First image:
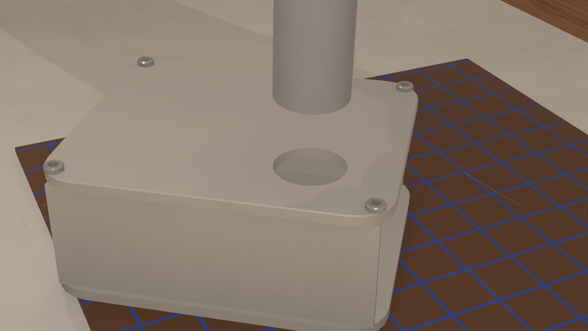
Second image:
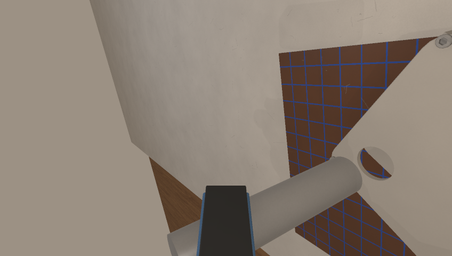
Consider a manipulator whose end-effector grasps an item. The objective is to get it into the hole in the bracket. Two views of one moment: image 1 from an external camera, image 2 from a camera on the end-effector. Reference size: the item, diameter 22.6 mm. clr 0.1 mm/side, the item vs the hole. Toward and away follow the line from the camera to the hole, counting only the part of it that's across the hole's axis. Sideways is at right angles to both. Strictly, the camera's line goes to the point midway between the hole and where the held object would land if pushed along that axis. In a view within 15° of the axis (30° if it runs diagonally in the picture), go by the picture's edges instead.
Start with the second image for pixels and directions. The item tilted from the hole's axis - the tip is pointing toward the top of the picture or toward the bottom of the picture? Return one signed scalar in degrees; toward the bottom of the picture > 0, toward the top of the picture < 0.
+3
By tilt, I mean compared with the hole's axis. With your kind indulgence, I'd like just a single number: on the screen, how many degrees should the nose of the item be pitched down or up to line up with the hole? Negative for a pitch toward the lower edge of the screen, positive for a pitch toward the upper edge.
+3°
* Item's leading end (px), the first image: (311, 94)
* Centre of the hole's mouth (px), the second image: (374, 163)
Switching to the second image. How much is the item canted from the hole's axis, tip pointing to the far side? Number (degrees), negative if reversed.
-2
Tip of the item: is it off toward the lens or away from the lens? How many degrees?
Toward the lens, 2°
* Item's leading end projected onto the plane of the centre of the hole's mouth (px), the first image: (310, 172)
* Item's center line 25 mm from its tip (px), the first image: (314, 13)
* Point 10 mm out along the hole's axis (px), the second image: (365, 169)
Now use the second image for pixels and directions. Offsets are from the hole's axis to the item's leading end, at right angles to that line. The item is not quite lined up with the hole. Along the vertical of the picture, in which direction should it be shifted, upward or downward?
Downward
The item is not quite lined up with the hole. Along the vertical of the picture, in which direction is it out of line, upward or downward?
Upward
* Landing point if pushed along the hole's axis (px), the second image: (368, 159)
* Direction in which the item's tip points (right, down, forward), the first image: [-0.02, 0.83, 0.56]
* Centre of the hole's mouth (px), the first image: (310, 166)
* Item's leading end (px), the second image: (344, 174)
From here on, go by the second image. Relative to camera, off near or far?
Far
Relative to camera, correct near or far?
Near
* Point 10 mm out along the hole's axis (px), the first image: (310, 137)
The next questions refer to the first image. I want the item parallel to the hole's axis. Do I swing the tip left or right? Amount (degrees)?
Right, 1 degree
